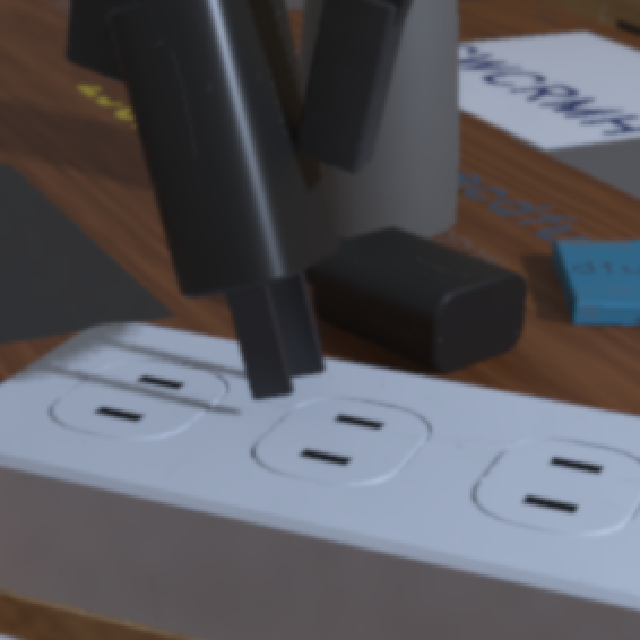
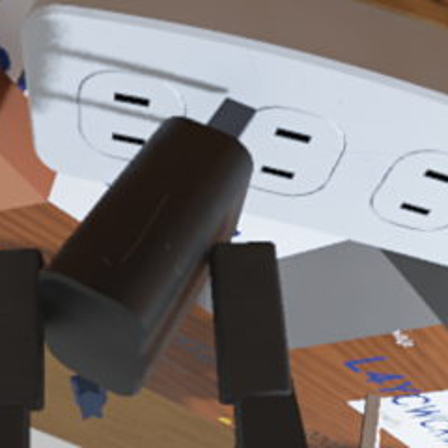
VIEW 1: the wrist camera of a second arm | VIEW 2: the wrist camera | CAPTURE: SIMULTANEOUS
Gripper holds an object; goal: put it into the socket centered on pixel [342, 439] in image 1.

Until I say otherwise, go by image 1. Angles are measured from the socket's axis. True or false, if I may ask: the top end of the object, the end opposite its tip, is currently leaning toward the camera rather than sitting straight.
False
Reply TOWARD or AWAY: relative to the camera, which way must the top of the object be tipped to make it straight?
TOWARD
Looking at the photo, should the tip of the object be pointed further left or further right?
It should be pointed further left.
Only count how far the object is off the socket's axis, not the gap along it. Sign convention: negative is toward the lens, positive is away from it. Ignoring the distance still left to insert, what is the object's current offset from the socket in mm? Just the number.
11.5
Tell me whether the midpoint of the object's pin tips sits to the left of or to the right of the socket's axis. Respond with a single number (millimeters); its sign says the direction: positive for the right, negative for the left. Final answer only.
-7.7
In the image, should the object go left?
No
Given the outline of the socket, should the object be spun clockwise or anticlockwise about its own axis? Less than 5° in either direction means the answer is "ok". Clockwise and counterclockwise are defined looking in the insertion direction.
ok
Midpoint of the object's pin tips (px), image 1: [290, 386]
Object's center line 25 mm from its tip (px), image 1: [248, 215]
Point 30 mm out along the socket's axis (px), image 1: [346, 232]
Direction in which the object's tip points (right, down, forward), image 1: [0.22, 0.90, 0.37]
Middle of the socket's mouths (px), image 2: [285, 154]
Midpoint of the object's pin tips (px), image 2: [236, 129]
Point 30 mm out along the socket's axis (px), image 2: [272, 279]
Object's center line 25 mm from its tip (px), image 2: [179, 211]
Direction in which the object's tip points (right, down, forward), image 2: [0.51, -0.72, 0.47]
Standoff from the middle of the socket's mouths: 3.0 mm
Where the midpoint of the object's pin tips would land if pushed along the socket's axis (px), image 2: [237, 118]
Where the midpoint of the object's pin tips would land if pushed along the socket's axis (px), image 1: [290, 404]
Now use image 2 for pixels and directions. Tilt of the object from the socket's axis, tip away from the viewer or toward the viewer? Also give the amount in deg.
Away, 9°
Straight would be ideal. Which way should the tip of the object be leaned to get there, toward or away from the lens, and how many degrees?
Toward the lens, 9°
